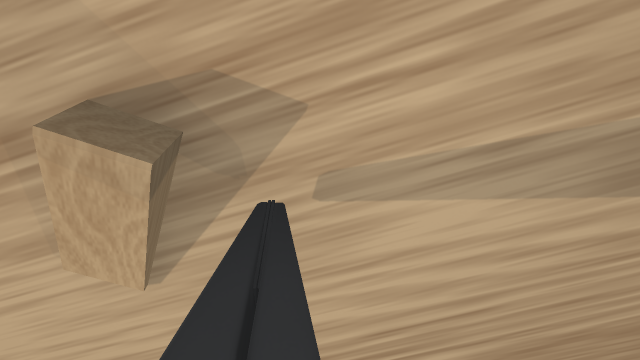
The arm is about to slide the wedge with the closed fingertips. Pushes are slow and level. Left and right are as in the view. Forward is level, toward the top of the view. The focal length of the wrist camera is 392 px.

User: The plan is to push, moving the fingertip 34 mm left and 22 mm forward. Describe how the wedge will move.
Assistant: It slides, and turns counterclockwise by about 25° (seen from above).

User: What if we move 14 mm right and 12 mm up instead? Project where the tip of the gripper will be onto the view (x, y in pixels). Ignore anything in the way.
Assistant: (325, 237)
